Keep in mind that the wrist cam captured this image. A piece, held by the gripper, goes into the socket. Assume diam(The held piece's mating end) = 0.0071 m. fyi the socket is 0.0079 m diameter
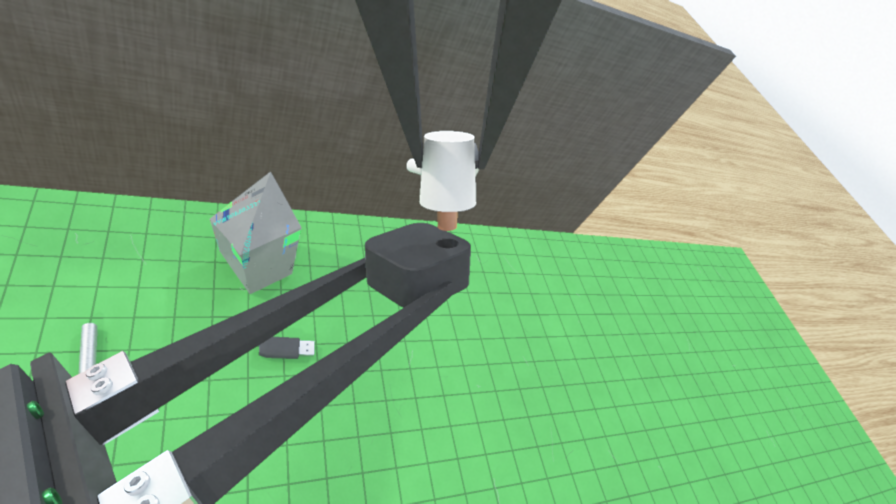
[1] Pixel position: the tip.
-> [447, 227]
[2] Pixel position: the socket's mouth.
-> [447, 243]
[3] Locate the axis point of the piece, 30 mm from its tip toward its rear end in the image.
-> [449, 145]
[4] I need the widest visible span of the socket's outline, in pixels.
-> 21 px
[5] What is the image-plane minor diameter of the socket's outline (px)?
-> 9 px
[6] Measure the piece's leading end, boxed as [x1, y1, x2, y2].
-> [437, 223, 456, 231]
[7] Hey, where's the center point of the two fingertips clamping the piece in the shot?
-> [450, 163]
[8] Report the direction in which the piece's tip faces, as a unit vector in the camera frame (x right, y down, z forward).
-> [-0.02, 0.91, 0.42]
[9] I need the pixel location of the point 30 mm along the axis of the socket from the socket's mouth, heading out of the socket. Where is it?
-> [449, 163]
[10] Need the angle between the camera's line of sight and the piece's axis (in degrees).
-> 68°
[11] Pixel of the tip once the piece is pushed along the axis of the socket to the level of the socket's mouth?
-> [446, 240]
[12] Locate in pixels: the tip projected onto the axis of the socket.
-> [447, 230]
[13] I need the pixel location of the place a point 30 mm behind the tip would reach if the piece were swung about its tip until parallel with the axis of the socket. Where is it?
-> [449, 146]
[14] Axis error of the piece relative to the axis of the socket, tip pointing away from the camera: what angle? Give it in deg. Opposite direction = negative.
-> -2
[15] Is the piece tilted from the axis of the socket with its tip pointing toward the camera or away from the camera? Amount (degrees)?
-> toward, 2°
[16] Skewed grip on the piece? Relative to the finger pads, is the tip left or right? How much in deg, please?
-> 0°
